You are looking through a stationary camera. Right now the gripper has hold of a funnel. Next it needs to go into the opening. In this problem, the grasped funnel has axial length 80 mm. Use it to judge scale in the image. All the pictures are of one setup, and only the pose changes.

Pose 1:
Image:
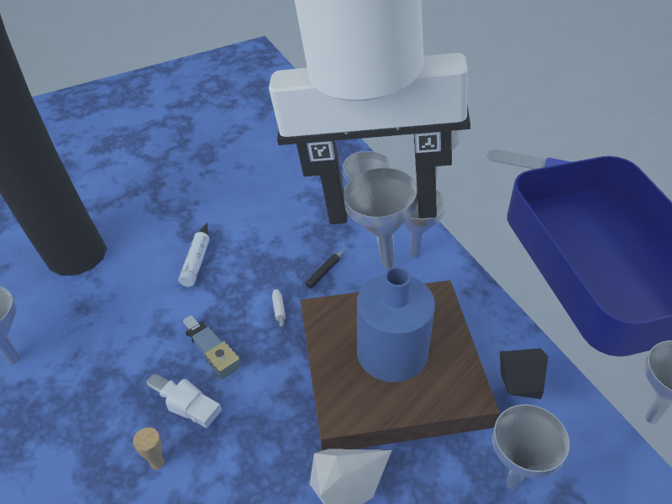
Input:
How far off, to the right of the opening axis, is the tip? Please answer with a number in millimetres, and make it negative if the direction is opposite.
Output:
-8

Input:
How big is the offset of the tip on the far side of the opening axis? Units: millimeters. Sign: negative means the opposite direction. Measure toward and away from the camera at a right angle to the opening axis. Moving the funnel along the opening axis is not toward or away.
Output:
12

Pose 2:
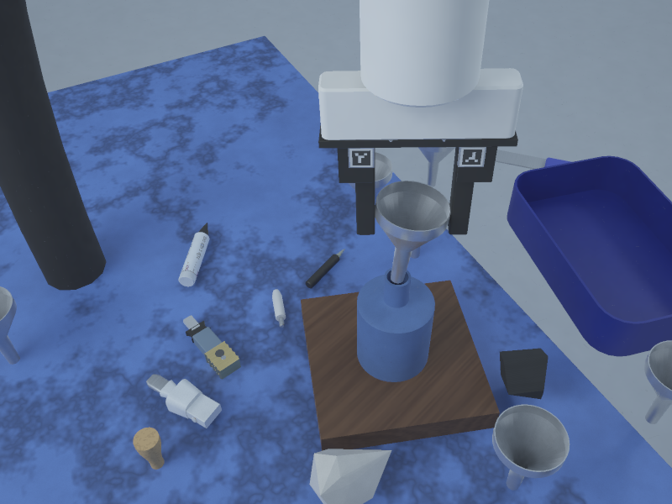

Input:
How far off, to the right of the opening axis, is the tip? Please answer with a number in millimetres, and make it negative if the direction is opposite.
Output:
0

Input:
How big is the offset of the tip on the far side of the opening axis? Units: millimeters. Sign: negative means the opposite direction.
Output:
-3

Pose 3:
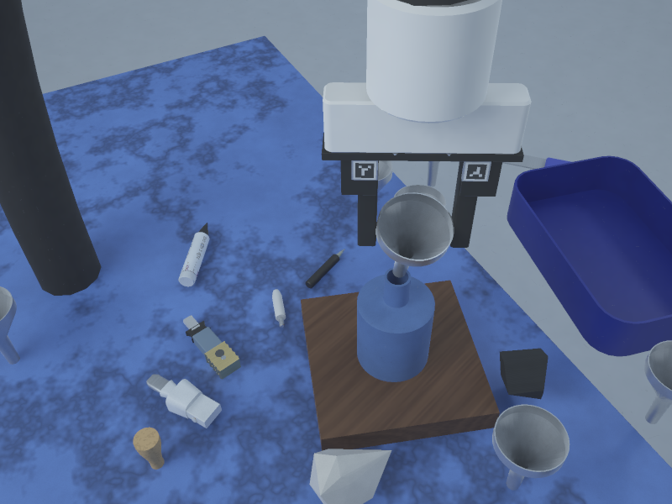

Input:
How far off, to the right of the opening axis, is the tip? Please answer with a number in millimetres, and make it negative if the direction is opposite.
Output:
1

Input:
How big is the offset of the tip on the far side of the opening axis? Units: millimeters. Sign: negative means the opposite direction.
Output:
4

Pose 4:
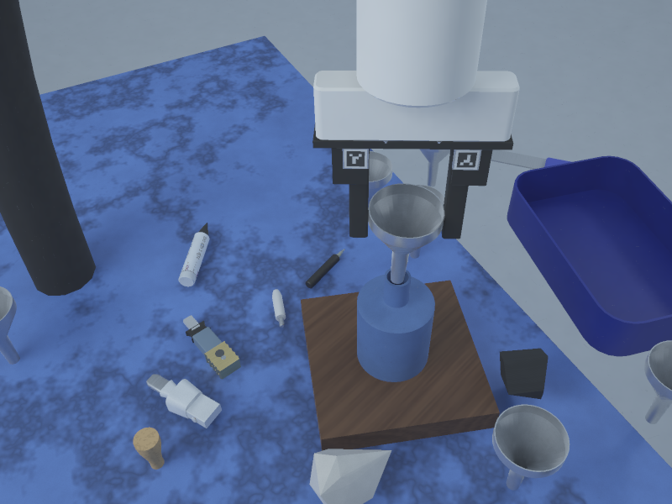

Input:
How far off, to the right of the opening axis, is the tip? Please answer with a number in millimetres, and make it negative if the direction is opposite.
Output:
0

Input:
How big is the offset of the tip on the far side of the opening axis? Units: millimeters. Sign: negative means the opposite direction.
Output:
-4

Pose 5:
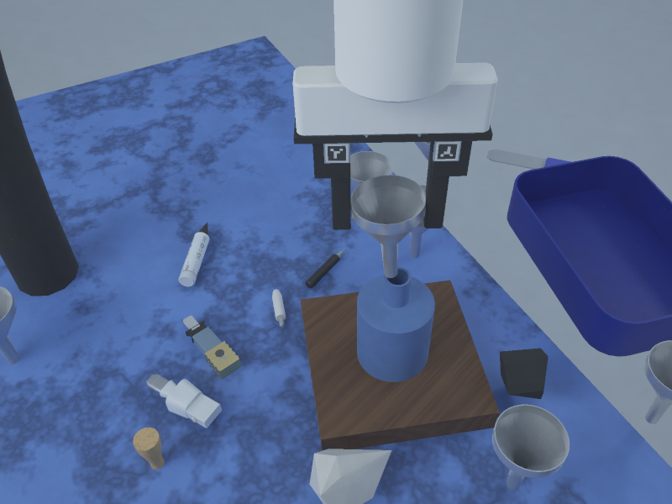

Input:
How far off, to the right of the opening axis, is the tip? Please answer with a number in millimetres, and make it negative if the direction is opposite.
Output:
-6

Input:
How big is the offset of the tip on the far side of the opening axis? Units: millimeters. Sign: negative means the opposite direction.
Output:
-1

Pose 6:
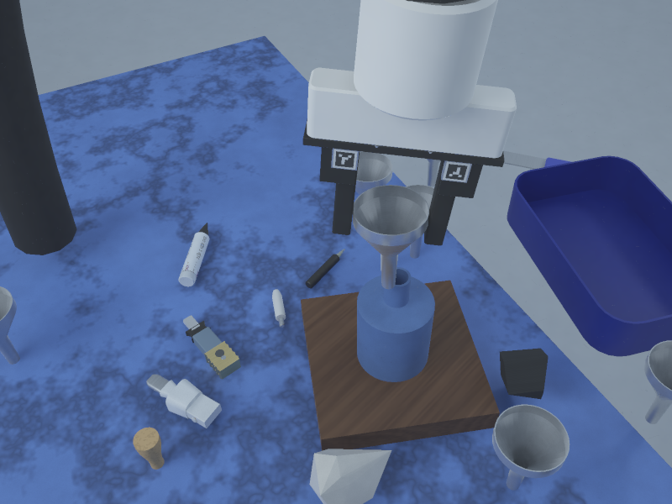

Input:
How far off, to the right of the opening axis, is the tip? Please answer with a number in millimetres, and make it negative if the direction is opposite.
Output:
-7

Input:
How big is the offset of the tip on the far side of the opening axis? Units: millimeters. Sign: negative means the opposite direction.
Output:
-12

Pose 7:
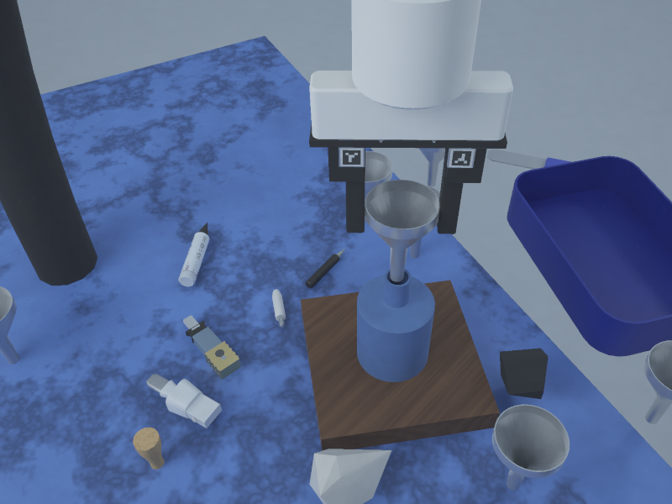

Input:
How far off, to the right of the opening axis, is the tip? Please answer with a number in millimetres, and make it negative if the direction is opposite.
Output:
-1

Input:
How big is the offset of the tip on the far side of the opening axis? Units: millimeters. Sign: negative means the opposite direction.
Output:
0

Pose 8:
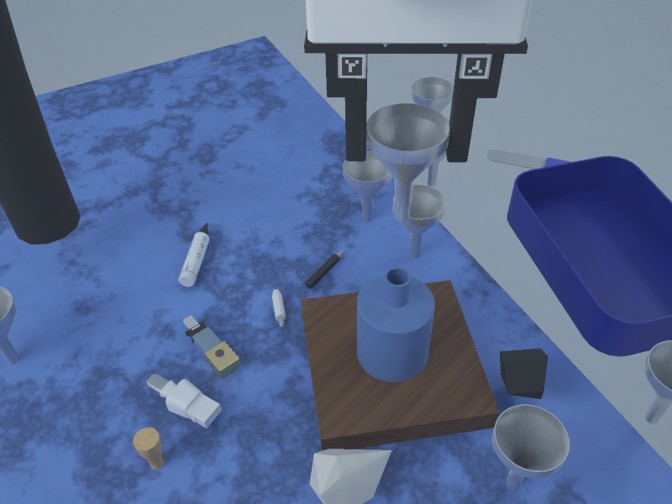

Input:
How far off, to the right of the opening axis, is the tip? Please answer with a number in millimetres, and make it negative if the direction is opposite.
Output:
0

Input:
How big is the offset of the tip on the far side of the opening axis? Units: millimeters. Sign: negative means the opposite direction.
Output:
0
